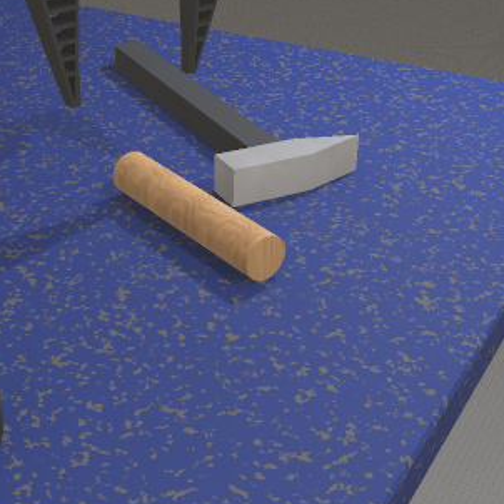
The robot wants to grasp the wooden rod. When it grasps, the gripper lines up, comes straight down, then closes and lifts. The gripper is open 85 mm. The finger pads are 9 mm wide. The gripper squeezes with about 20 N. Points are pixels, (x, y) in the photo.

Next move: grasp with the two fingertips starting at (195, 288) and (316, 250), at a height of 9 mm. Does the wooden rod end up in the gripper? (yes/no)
yes
